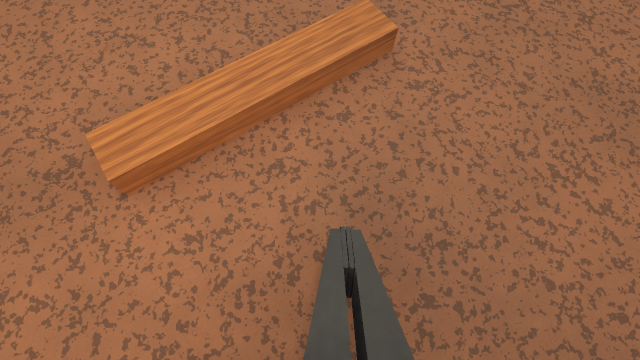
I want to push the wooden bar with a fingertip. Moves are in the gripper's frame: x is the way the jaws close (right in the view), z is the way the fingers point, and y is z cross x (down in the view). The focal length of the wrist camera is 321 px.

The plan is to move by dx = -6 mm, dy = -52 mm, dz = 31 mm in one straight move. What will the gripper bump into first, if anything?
Nothing
